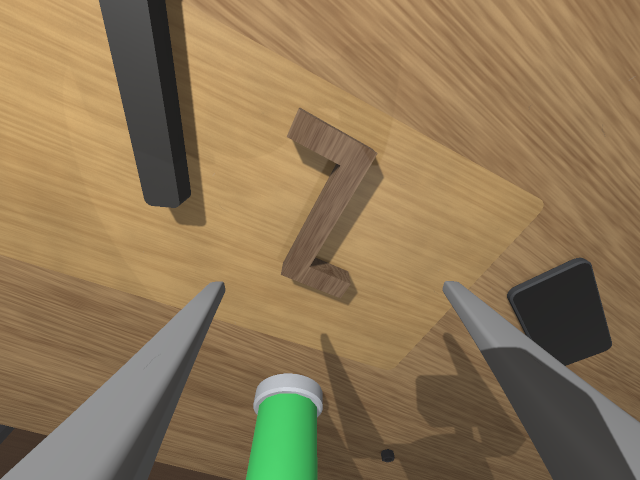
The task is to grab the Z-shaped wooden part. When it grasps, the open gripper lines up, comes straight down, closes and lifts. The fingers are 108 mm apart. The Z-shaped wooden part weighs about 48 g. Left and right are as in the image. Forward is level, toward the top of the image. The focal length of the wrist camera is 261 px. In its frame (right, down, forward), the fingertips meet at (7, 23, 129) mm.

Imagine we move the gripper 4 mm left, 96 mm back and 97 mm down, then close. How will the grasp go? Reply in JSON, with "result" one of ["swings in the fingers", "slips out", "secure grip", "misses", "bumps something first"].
{"result": "misses"}

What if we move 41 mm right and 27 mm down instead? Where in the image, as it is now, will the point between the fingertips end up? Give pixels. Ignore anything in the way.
(401, 255)

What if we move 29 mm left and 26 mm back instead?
(279, 324)
